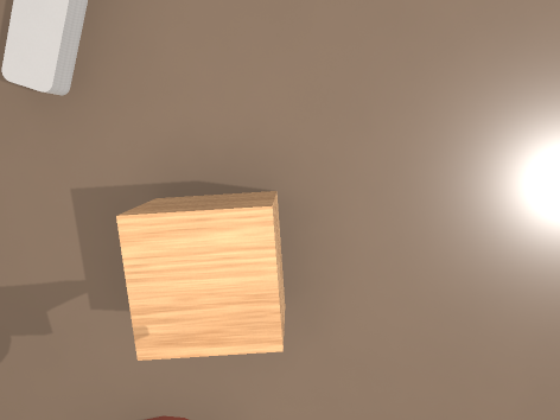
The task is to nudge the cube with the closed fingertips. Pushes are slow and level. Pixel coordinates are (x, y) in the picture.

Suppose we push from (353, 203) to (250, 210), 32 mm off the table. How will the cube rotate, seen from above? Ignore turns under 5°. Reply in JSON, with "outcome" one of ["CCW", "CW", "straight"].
{"outcome": "CCW"}

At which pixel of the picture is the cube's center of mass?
(213, 267)
